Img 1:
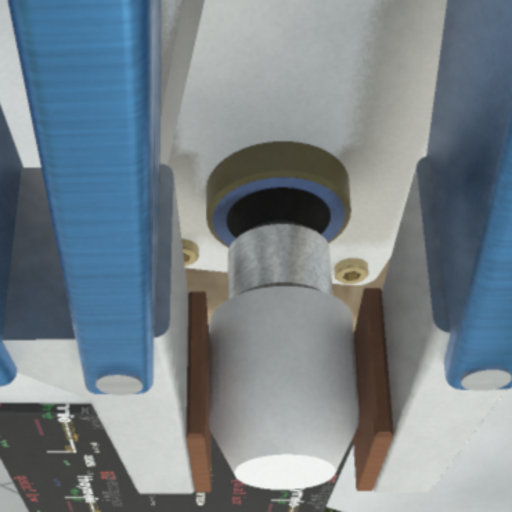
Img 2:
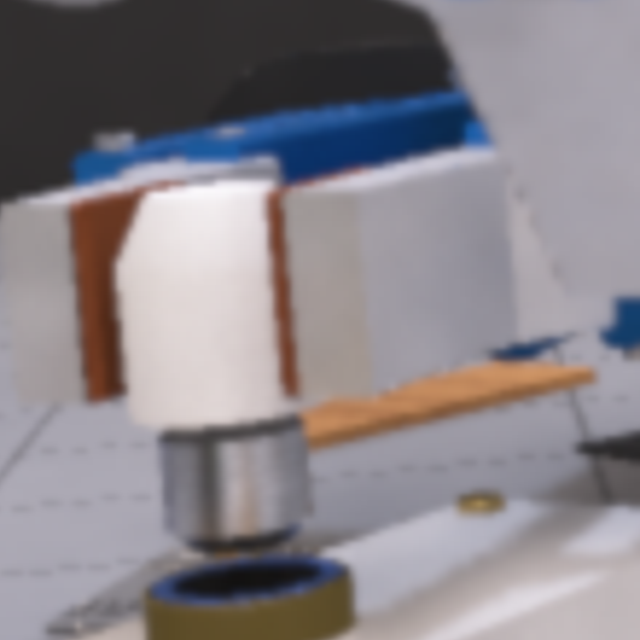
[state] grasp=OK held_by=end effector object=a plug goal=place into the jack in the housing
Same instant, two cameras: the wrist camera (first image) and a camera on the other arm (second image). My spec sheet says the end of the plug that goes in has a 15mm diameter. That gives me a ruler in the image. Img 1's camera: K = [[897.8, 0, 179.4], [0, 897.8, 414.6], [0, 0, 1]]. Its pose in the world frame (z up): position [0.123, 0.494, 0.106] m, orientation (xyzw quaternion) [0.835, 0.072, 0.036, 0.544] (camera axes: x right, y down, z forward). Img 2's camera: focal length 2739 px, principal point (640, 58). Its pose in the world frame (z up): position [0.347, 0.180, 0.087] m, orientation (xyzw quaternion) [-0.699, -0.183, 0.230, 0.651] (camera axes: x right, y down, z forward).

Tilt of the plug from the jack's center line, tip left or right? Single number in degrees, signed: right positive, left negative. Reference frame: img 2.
0
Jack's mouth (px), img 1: (278, 219)
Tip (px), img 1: (278, 241)
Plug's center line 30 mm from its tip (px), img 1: (283, 428)
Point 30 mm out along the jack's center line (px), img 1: (283, 401)
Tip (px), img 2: (242, 542)
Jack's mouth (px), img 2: (247, 579)
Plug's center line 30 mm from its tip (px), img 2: (215, 252)
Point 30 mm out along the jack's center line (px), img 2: (220, 290)
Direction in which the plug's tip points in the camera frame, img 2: [0.08, 1.00, 0.05]
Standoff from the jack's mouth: 3.9 mm
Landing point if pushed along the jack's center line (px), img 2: (245, 579)
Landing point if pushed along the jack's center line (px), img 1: (277, 220)
